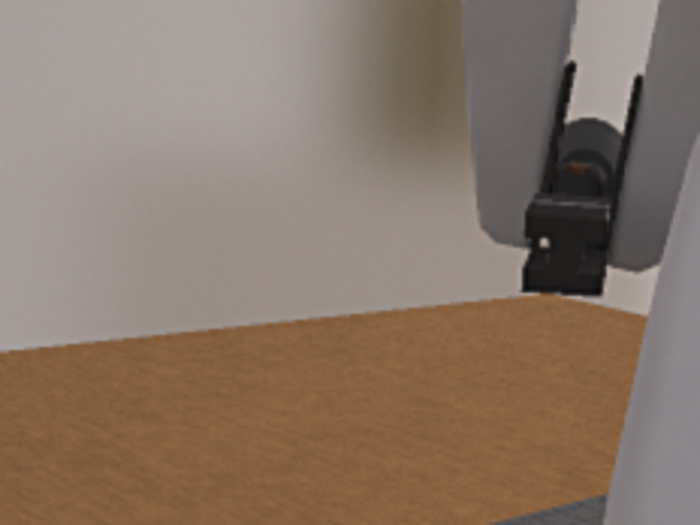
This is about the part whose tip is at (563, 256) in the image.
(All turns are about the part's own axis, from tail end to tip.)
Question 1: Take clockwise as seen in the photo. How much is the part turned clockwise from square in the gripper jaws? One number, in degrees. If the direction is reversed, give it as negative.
-8

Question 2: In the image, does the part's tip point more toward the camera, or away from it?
toward

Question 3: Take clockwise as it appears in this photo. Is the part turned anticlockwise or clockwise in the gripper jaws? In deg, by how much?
anticlockwise, 8°
